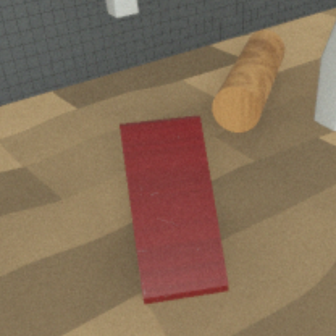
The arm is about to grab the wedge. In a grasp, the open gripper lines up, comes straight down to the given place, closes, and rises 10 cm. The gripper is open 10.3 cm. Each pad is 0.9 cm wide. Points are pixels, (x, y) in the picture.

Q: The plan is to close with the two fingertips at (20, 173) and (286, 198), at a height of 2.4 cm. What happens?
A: It's held firmly, and lifts cleanly.
